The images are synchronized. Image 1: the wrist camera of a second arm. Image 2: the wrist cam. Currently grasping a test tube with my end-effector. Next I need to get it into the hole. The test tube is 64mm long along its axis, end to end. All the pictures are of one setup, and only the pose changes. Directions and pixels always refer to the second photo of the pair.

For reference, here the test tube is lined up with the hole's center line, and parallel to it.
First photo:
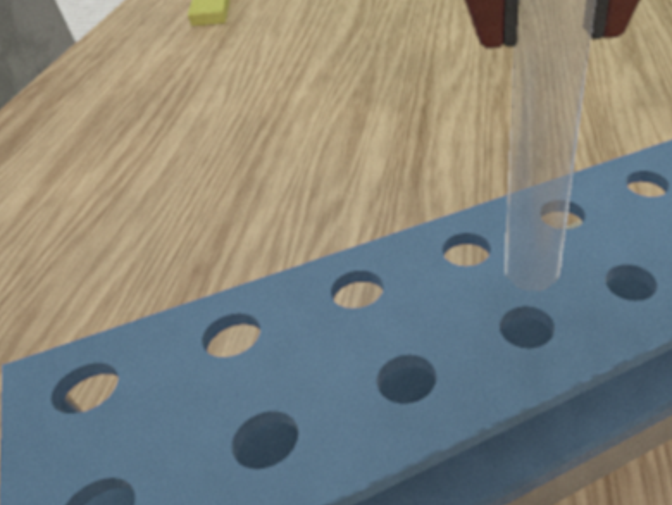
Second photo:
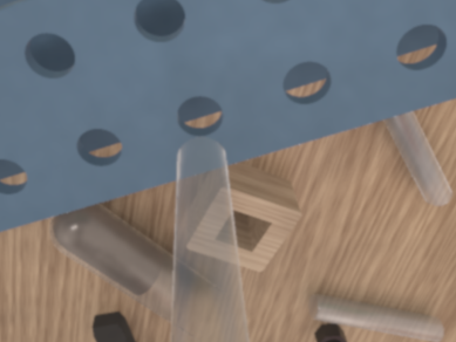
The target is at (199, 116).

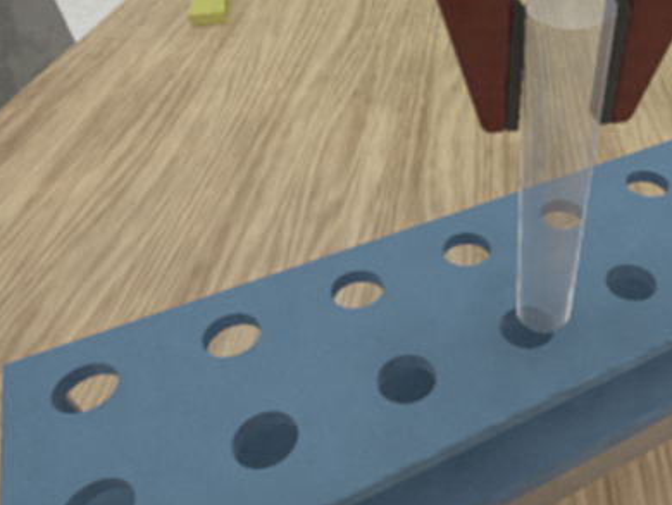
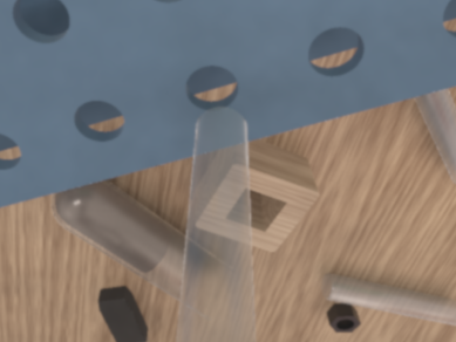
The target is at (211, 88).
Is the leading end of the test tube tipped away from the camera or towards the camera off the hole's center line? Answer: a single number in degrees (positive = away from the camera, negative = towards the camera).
-7
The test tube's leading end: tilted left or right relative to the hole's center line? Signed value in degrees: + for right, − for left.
3
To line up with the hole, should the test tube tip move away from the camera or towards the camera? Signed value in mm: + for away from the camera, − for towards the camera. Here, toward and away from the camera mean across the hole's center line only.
-4
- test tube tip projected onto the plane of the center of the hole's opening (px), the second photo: (220, 102)

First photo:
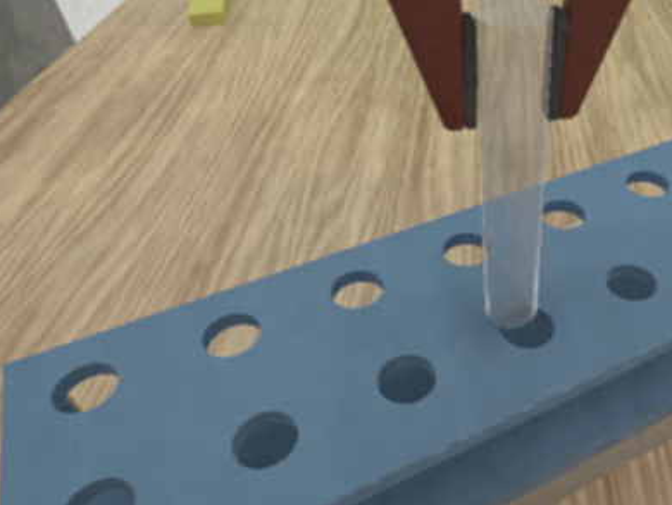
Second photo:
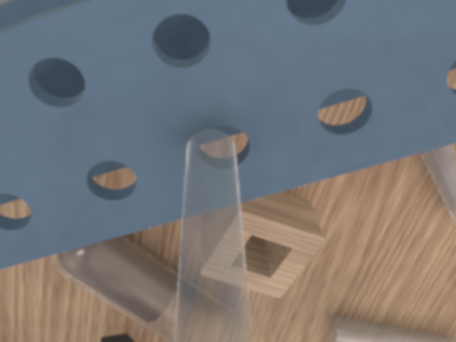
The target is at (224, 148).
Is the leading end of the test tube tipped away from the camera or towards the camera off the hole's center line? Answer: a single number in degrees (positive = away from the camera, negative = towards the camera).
-2
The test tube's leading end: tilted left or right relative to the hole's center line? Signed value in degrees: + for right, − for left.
2
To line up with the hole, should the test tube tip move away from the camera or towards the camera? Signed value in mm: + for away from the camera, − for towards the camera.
3
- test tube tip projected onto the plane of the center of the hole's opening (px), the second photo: (210, 138)

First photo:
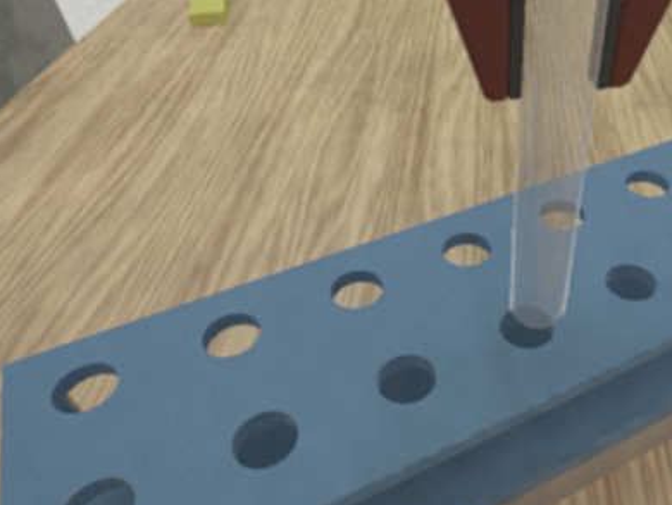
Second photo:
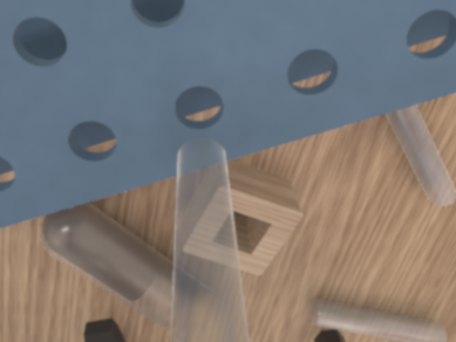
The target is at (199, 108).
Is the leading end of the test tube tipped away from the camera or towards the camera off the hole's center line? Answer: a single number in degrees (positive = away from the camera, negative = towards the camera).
-1
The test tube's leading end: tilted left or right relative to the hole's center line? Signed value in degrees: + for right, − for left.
1
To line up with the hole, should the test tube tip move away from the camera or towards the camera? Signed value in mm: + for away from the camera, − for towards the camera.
-5
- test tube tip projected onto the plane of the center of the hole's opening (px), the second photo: (199, 127)

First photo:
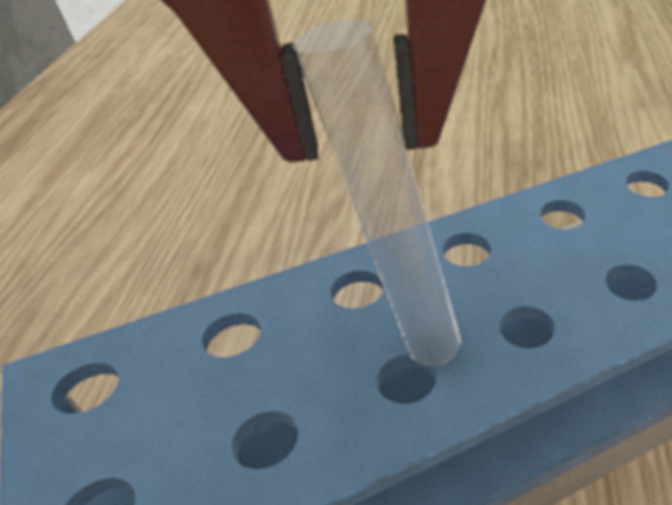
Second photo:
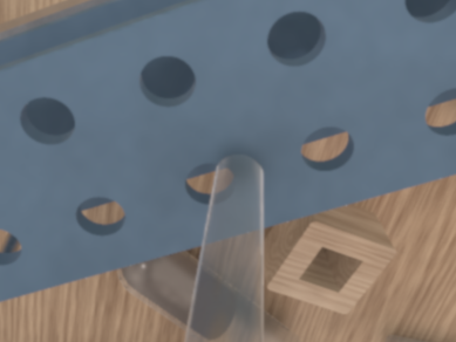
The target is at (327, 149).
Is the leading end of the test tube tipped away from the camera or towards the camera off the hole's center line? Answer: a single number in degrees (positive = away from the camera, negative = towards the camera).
6
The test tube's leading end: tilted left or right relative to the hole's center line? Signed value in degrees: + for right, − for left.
7
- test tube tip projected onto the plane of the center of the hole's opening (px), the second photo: (238, 166)

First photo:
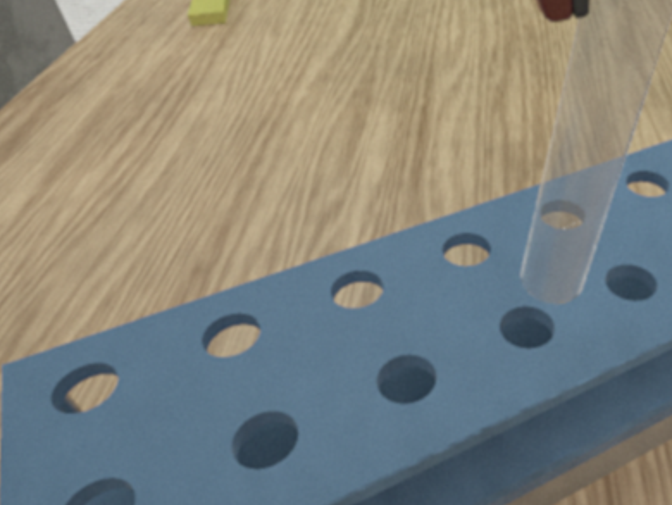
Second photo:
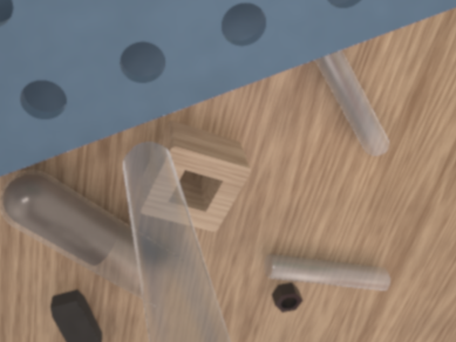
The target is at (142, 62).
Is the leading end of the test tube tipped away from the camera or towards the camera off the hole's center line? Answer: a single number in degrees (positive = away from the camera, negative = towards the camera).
0
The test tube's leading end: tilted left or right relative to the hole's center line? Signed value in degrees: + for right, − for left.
-7
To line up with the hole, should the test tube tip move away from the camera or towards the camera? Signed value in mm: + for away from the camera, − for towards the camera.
-12
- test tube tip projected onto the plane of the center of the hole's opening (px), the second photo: (145, 103)
